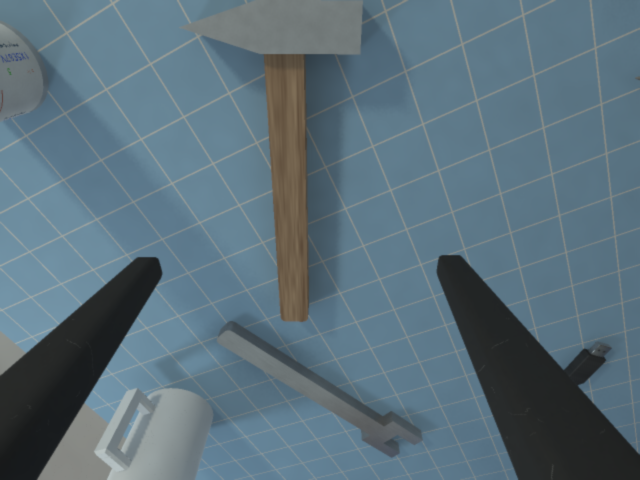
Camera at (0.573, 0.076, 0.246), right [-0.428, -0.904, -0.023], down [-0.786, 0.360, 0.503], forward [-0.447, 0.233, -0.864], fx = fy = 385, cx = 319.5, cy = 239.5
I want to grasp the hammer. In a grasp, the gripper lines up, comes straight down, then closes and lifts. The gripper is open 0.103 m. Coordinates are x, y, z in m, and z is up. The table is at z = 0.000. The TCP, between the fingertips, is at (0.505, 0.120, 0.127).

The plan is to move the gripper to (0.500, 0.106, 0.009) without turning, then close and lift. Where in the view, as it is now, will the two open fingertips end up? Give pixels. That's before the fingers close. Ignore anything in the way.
(253, 161) and (415, 159)

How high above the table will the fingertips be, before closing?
0.009 m

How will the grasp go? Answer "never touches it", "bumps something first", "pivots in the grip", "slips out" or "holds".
pivots in the grip

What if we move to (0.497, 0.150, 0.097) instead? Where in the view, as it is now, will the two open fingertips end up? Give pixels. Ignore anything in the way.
(145, 265) and (364, 263)

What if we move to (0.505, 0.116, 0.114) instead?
(181, 244) and (438, 242)
